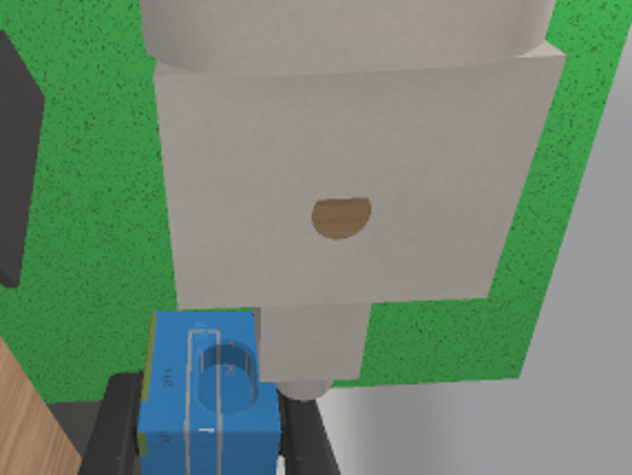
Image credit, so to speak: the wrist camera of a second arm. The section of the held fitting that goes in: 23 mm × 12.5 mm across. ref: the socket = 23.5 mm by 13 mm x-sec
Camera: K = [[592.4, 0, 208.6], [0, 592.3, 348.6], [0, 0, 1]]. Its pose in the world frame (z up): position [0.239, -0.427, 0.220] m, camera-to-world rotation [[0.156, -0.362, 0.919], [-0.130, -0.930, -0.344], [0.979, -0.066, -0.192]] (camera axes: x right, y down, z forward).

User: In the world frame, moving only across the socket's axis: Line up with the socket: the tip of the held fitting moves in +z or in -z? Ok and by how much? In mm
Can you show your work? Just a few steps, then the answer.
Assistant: Move right ≈ -16.6 mm, along [0.04, -0.17, 0.98]
Move away from the camera ≈ 1.6 mm, along [0.94, 0.35, 0.02]
z: -16.6 × 0.98 + 1.6 × 0.02 = -16.2 mm
Final answer: 16.2 mm -z
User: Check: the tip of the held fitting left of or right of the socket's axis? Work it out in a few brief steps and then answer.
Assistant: Tip at (299, 364), socket at (225, 374)
Gap along the axis ≈ 6.6 mm
Pushed straight in, it lands at (296, 385)
Its miss has a component of 72.1 px right
Scale that way ≈ 4.34 px/mm
Offset = 72.1 / 4.34 = 16.6 mm
Final answer: right
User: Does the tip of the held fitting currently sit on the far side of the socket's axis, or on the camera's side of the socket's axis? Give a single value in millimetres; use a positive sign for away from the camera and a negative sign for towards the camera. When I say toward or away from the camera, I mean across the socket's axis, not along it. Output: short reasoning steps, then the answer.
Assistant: Tip at (299, 364), socket at (225, 374)
Gap along the axis ≈ 6.6 mm
Pushed straight in, it lands at (296, 385)
Its miss has a component of 4.8 px towards the camera
Scale that way ≈ 3.04 px/mm
Offset = 4.8 / 3.04 = 1.6 mm
Final answer: -1.6
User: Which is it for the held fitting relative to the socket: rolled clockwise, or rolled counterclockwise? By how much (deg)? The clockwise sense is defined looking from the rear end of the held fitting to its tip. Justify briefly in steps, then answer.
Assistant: Across its tip, its midline runs from (273, 365) to (326, 363)
Matched to the socket, that would run from (273, 365) to (326, 363)
So it's rolled about 0°
Final answer: 0°
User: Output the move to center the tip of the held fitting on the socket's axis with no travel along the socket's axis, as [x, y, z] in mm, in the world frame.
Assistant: [0.8, 3.4, -16.3]
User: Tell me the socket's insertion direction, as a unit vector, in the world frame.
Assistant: [0.34, -0.92, -0.18]
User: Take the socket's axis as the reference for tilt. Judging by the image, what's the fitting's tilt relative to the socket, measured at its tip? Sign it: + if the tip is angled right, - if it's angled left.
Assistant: 3°
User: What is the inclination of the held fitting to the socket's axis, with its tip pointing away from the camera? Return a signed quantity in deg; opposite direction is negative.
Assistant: 1
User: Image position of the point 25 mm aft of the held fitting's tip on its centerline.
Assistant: (306, 271)
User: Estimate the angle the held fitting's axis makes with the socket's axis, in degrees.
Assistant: 3
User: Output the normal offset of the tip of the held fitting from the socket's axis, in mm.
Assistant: 16.7
